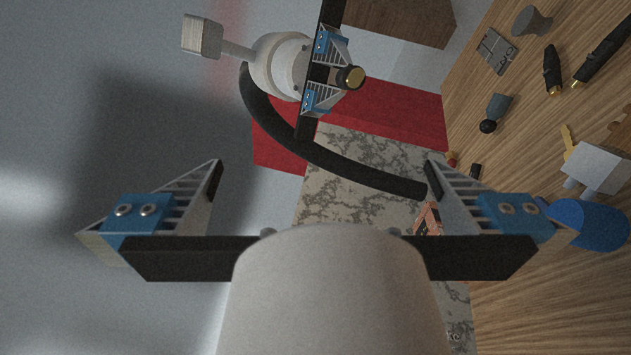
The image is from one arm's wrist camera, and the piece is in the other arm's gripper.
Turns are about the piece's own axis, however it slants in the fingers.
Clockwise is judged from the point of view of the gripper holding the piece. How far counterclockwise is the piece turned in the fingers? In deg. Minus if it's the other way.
18

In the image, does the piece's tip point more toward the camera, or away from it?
toward
